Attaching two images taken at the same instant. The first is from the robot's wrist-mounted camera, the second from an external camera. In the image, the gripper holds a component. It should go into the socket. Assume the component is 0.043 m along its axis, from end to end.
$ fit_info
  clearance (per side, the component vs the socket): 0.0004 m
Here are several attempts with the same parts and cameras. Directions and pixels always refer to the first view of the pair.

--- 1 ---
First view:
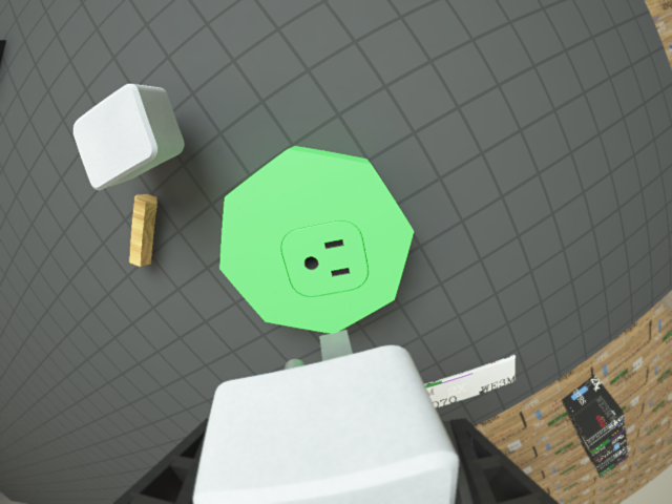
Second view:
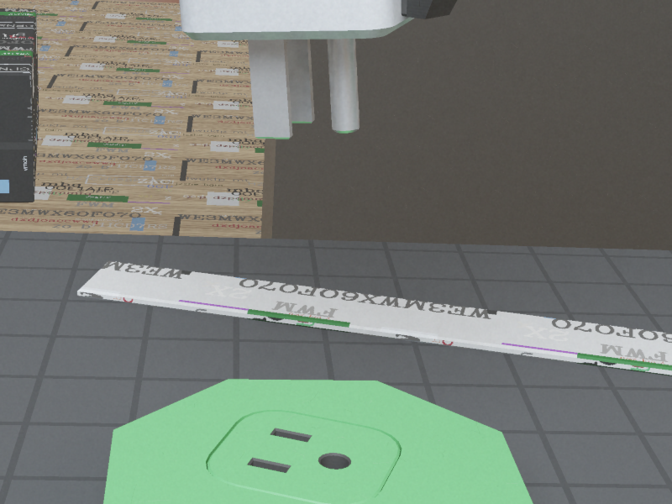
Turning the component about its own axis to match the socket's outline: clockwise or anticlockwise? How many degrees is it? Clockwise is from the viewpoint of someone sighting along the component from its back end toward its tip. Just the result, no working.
1° clockwise
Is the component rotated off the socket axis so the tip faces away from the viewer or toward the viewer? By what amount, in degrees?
1° away
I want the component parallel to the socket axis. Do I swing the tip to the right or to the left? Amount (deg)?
7° right
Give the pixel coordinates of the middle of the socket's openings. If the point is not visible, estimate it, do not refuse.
[325, 260]

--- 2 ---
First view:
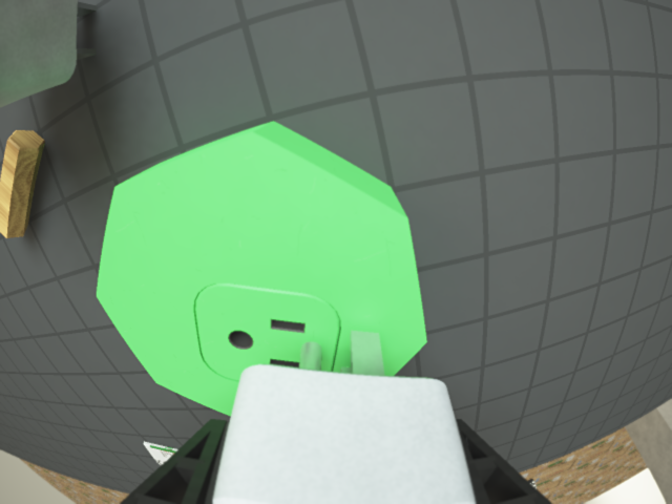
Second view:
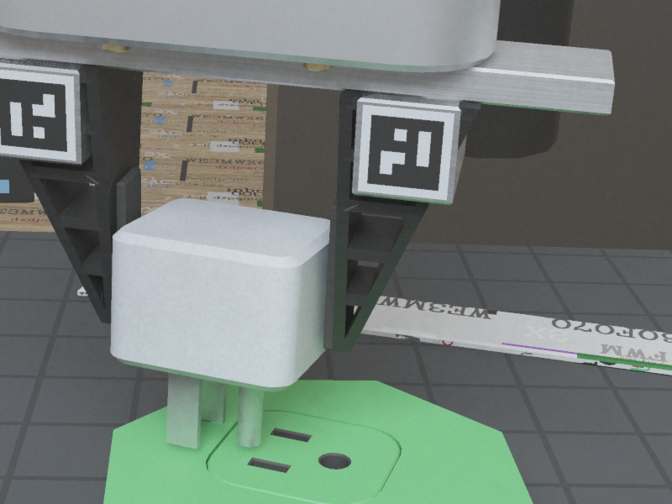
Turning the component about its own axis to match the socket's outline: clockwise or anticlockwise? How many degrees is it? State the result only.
1° anticlockwise
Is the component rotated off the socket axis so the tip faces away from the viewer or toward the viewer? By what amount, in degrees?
4° toward
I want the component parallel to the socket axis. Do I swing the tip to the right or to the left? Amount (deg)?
1° right
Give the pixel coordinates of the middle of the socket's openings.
[264, 343]

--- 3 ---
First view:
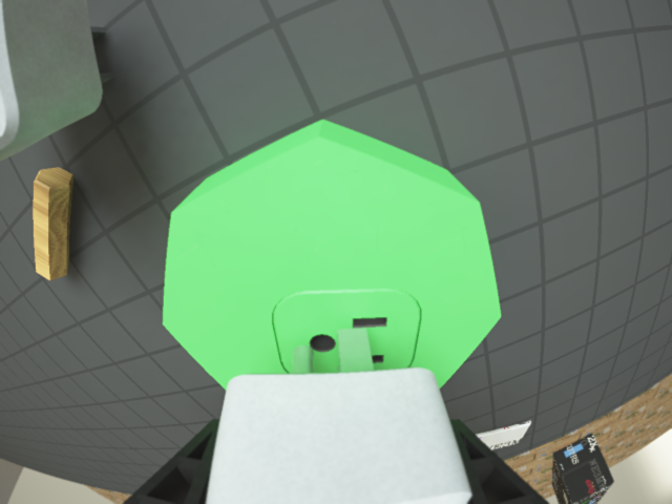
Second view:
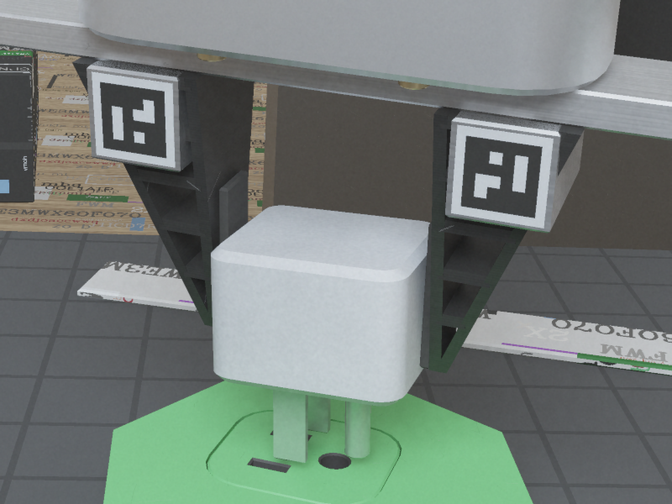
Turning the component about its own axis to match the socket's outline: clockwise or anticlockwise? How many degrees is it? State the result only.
2° anticlockwise
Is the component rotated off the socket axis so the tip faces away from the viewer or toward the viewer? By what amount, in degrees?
0°
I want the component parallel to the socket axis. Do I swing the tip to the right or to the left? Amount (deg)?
3° right
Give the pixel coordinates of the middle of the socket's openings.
[347, 342]

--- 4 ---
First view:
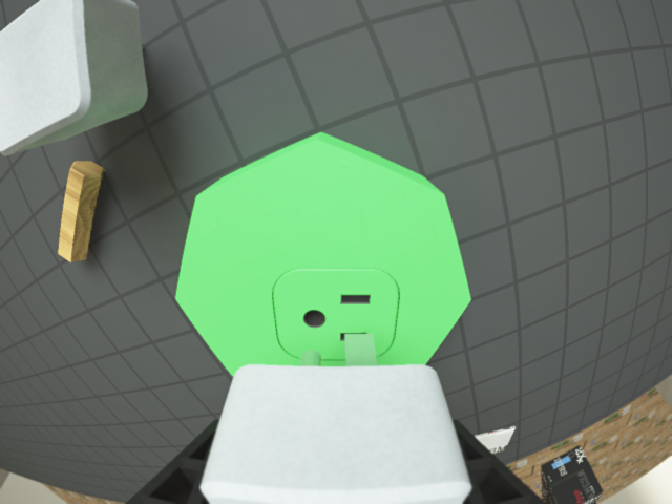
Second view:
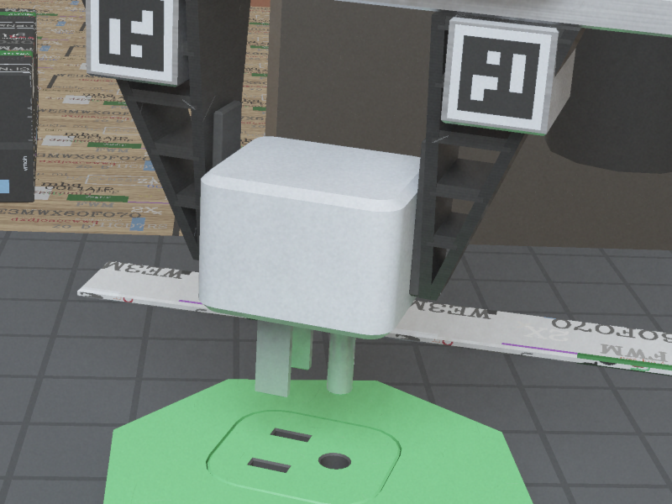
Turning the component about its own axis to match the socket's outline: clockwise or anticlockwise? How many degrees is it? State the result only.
0°
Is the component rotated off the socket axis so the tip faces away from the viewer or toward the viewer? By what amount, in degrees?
0°
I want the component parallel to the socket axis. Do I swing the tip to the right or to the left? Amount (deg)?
0°
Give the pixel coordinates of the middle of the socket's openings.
[335, 319]

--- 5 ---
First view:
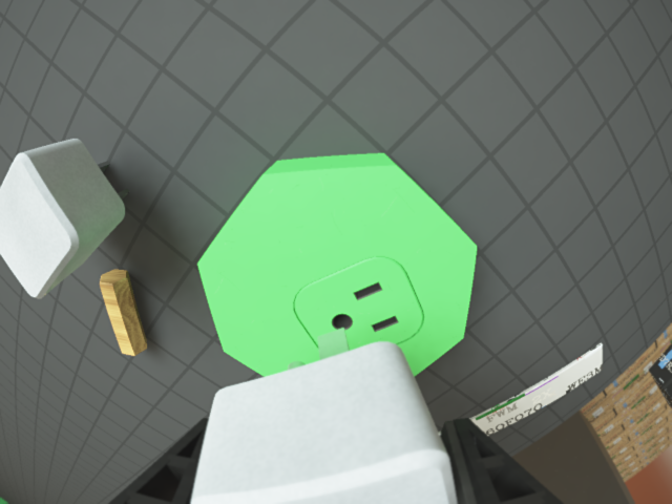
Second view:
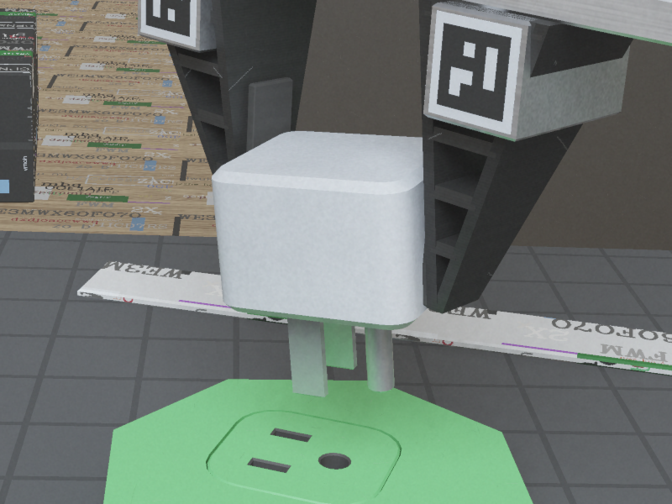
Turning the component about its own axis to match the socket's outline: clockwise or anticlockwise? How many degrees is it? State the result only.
8° anticlockwise
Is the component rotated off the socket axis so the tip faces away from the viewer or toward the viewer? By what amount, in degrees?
3° away
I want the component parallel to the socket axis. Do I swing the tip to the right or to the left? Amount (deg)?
6° right
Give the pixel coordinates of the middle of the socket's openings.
[360, 315]

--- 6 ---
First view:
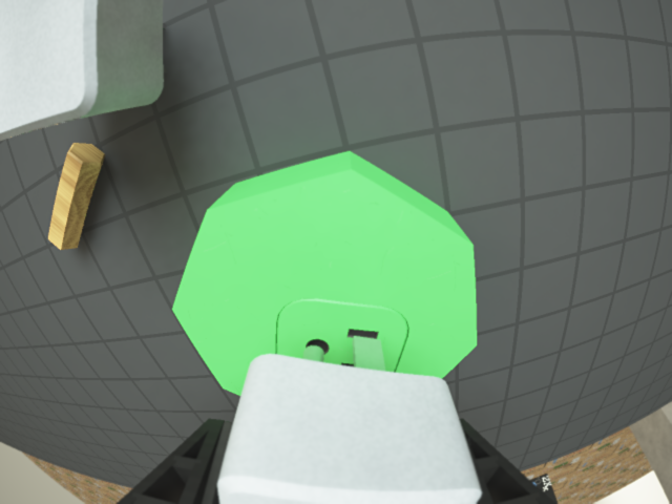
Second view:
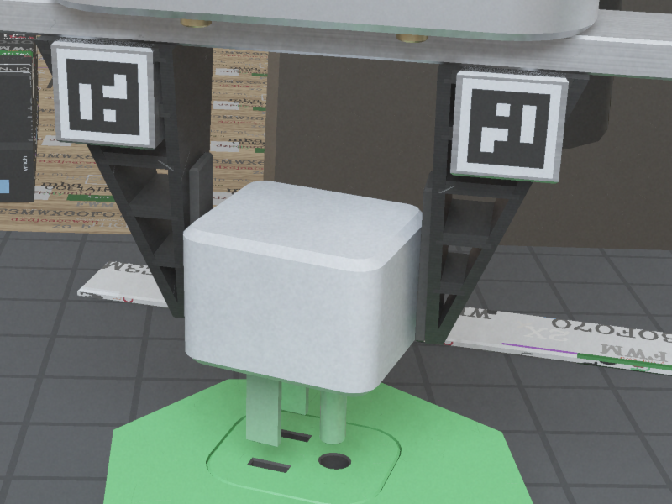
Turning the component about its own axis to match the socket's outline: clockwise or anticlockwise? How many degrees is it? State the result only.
5° anticlockwise
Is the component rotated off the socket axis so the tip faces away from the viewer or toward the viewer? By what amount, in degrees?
2° away
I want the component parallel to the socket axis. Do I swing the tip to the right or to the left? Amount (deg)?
1° right
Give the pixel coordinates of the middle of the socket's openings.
[339, 350]
